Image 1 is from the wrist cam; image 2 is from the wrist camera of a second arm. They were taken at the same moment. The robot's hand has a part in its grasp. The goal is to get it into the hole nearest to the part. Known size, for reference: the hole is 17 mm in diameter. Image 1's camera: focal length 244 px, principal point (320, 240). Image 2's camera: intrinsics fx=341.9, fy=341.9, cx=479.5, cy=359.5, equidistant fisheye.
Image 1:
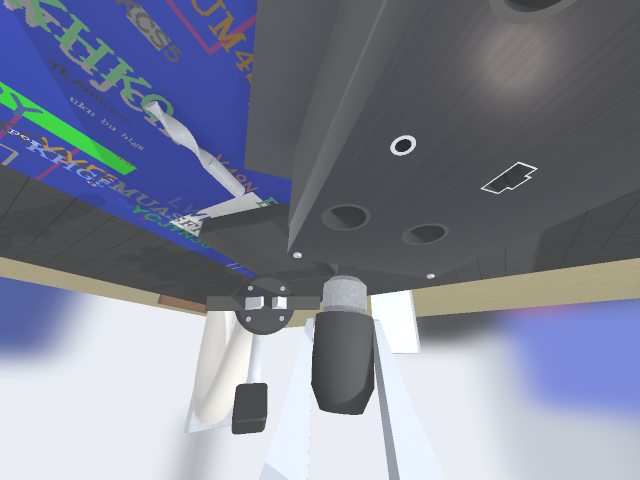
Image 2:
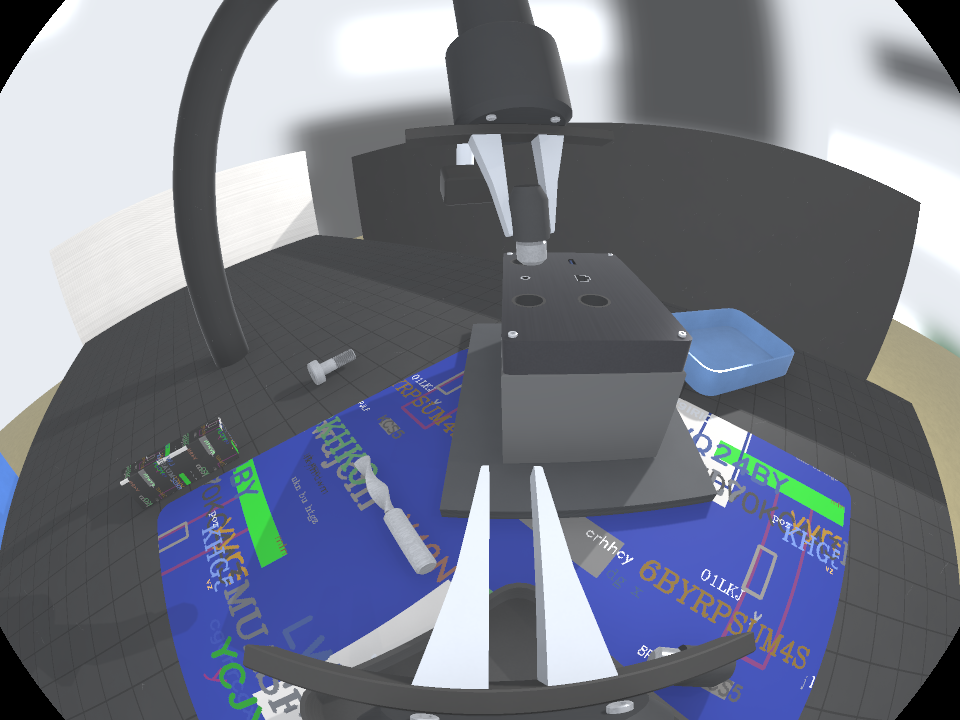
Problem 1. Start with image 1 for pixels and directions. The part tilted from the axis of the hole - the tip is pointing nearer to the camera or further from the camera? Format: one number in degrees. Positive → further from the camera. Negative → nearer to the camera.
0
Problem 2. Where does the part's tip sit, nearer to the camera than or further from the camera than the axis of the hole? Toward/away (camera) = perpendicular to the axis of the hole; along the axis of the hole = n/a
Further
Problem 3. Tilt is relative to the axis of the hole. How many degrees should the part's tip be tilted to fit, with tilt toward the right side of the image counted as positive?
-3°
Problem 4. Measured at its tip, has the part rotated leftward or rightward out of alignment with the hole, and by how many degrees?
Rightward, 3°
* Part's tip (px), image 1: (345, 280)
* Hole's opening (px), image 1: (345, 218)
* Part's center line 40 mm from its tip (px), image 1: (341, 403)
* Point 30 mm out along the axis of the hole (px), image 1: (347, 288)
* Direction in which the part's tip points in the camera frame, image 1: [0.08, -0.88, 0.47]
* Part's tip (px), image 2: (532, 262)
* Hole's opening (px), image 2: (528, 300)
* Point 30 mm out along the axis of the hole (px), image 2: (528, 251)
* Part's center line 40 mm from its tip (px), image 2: (527, 189)
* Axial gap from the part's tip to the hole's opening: 25.1 mm
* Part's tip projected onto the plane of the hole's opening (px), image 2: (532, 304)
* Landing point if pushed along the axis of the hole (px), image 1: (343, 225)
